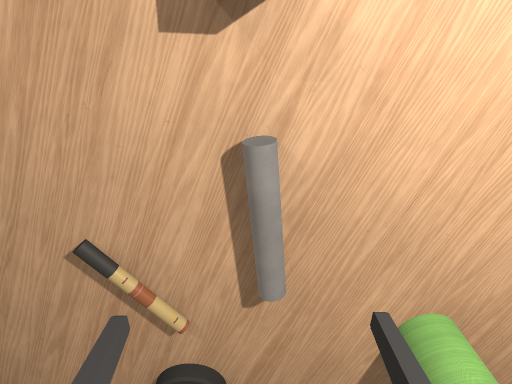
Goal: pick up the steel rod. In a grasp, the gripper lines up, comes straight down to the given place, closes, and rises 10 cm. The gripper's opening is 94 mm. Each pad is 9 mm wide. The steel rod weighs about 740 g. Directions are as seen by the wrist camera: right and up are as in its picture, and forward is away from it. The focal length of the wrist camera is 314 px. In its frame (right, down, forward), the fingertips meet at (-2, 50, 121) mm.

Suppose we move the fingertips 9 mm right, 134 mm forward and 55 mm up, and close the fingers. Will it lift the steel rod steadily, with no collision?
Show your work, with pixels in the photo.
Open fingertips: (206, 185) and (322, 184)
Their height above the table: 23 mm
Way in: clear.
The fingers overlap it by 5 mm from their tips.
They meet a corner or a slope.
That's too steep for friction to hold.
Answer: No.
